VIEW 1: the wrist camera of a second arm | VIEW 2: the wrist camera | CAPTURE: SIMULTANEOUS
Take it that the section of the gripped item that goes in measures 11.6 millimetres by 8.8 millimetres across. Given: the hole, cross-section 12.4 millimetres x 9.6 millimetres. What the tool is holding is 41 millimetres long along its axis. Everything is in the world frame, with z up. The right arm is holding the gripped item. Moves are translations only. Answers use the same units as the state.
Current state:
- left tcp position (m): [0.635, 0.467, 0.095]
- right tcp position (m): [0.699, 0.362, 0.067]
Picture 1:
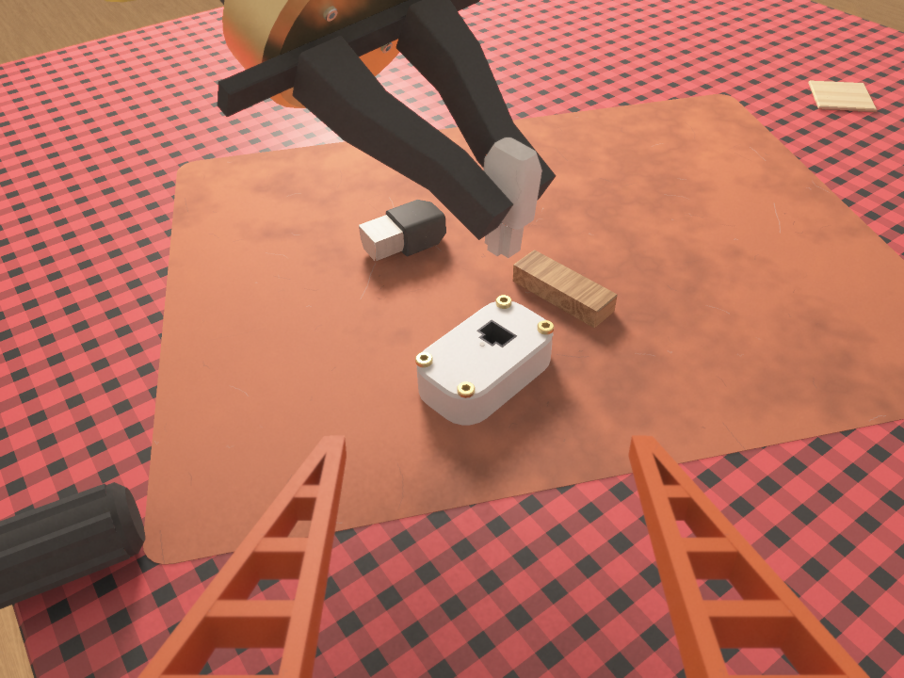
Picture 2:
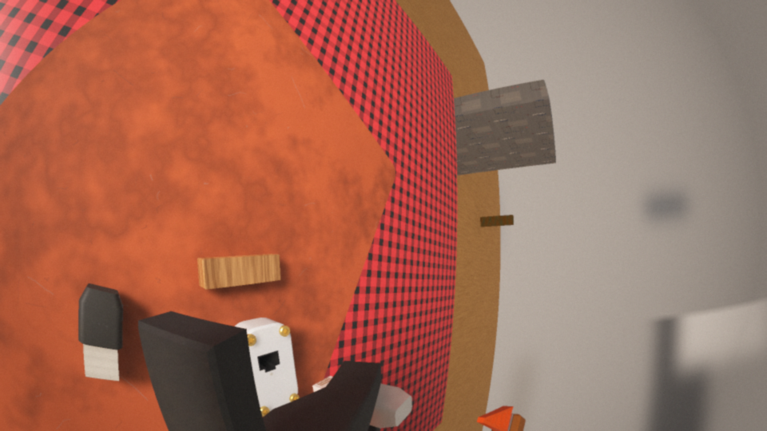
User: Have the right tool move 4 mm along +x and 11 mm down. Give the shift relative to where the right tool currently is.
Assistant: [0.004, 0.000, -0.011]

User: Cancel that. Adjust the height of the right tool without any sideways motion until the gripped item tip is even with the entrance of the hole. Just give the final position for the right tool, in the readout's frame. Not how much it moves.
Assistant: [0.699, 0.362, 0.024]
